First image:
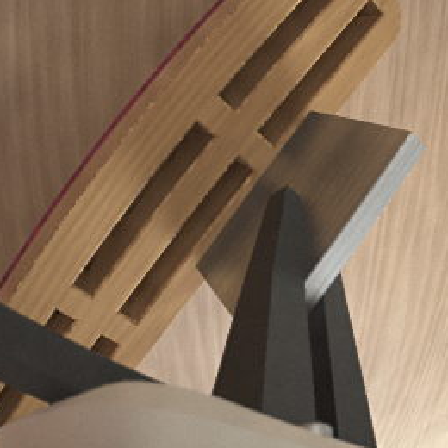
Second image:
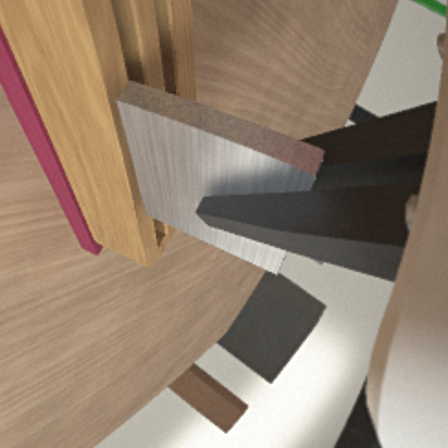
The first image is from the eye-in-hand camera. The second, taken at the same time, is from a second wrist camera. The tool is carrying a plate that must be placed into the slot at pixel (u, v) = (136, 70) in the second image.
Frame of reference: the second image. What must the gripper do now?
Twist the plate 2° clockwise, as seen from its tail end. Shift the plate 20 mm toward the top of the picture and 16 mm nearer to the camera. Then guide it straight in.
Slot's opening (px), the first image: (184, 242)
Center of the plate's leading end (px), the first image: (260, 192)
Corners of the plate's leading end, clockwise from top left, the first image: (309, 110), (323, 123), (210, 275), (194, 265)
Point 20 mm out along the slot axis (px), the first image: (205, 270)
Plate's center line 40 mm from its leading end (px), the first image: (334, 239)
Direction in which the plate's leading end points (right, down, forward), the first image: [-0.42, -0.27, 0.86]
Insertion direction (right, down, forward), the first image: [-0.42, -0.27, 0.86]
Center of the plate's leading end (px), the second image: (138, 158)
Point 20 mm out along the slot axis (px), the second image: (216, 96)
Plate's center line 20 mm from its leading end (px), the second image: (208, 186)
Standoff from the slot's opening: 2 mm
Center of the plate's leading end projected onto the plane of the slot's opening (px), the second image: (133, 156)
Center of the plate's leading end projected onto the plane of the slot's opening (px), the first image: (257, 191)
